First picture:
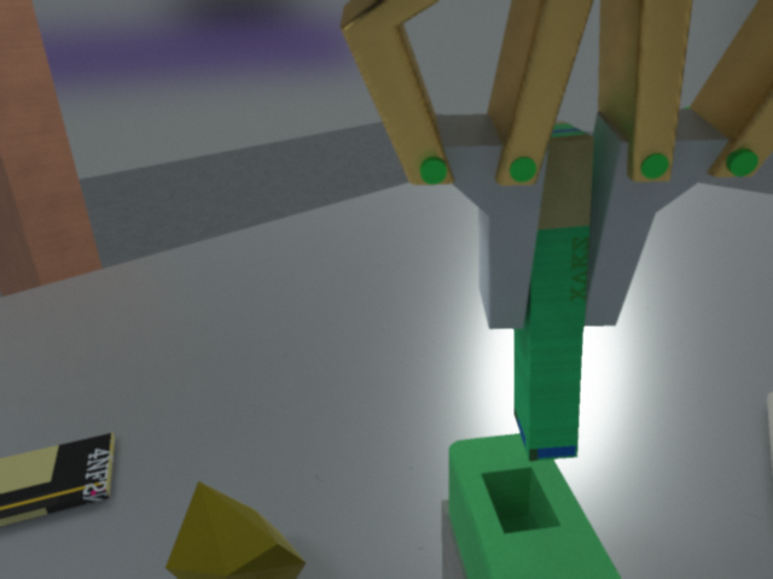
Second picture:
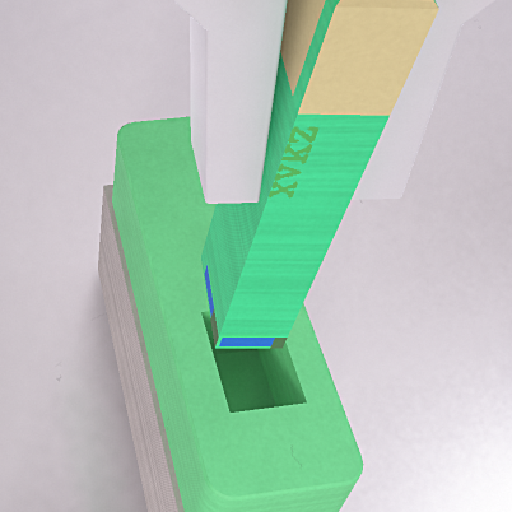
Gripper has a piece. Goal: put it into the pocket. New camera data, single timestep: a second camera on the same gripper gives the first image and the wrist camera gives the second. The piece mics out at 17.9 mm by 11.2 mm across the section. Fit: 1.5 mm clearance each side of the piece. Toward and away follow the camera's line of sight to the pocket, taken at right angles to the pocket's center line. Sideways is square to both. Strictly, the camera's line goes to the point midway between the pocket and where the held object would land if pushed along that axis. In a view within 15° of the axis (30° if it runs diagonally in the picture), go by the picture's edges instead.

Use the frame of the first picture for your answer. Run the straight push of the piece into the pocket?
No. Swing the piece's top 3 degrees right, pivoting on its lower end. Twist it 7 degrees counterclockwise, as seen from its top. Shift the piece 5.0 mm left and 1.9 mm to the near side. Then guide it straight in.

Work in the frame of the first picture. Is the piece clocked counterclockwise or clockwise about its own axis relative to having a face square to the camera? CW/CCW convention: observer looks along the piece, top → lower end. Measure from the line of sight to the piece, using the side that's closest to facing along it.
counterclockwise
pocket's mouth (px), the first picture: (518, 498)
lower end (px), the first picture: (543, 437)
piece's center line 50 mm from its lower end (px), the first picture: (547, 244)
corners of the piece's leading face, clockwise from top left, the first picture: (516, 418), (554, 415), (573, 458), (531, 461)
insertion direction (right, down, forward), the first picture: [0.04, 0.91, 0.41]
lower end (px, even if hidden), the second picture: (239, 303)
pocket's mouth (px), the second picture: (252, 355)
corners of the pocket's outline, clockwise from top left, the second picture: (201, 312), (272, 303), (307, 402), (230, 412)
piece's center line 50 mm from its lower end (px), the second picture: (314, 99)
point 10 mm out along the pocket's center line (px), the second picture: (261, 327)
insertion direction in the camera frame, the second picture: [0.00, 0.68, 0.73]
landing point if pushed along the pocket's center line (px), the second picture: (224, 358)
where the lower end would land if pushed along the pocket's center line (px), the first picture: (539, 496)
